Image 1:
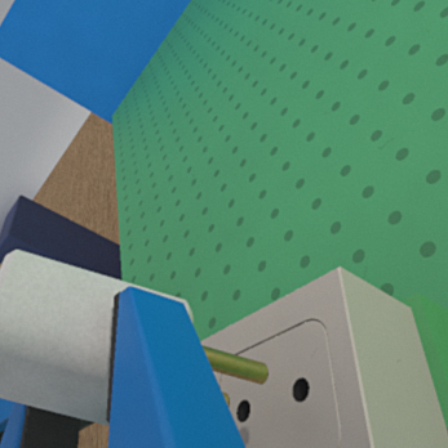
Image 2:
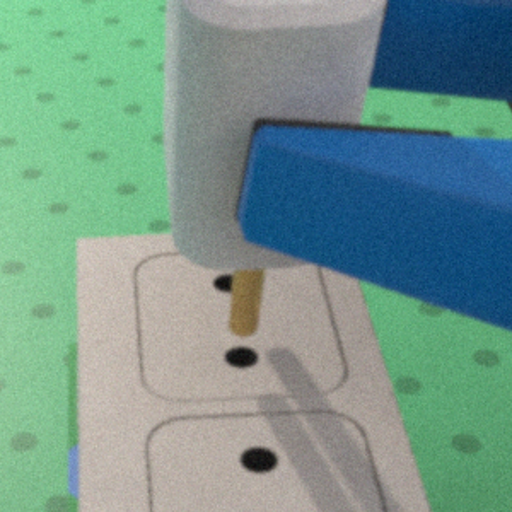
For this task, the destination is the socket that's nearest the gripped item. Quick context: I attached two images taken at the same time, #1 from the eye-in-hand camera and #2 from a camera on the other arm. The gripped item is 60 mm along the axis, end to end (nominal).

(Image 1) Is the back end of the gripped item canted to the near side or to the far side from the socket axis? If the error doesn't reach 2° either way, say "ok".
Far side
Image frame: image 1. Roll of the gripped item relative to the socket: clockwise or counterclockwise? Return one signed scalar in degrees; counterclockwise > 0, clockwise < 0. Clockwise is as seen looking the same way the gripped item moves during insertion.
0.0
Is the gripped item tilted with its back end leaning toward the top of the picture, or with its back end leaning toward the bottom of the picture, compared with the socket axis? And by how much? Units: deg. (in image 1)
7.6° down
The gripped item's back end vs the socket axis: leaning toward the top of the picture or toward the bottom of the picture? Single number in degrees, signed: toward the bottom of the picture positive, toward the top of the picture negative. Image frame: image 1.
+7.6
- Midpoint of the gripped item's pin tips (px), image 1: x=244, y=389
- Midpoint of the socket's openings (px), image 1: x=270, y=400
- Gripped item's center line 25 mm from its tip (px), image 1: x=142, y=361
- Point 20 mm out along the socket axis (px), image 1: x=202, y=370
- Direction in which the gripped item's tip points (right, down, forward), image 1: [0.94, 0.32, 0.14]
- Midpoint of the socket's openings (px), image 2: x=234, y=318
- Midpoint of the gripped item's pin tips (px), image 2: x=237, y=277
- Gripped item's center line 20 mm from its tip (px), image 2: x=246, y=184
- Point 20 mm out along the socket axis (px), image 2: x=238, y=209
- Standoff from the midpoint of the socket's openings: 8 mm
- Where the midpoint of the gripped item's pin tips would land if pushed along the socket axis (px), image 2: x=235, y=318
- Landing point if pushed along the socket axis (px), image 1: x=270, y=401
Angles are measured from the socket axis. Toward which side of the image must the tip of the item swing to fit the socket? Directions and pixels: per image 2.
Right
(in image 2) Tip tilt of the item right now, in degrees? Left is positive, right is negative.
+2.5°
